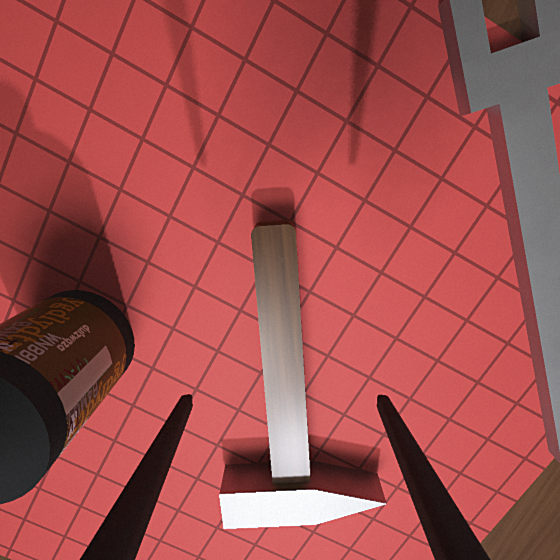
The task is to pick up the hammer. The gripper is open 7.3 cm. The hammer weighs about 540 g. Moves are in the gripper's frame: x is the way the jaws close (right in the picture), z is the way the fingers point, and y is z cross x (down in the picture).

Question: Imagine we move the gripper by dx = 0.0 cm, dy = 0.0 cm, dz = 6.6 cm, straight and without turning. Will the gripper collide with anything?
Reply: No.

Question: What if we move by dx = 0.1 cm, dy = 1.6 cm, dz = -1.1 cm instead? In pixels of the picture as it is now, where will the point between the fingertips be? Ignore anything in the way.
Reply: (286, 454)

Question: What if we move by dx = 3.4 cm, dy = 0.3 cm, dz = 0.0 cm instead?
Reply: (369, 408)

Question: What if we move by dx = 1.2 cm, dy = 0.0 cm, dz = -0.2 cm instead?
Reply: (316, 403)

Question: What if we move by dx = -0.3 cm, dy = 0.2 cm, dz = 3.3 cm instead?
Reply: (279, 365)

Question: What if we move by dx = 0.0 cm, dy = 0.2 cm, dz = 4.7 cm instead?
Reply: (284, 354)
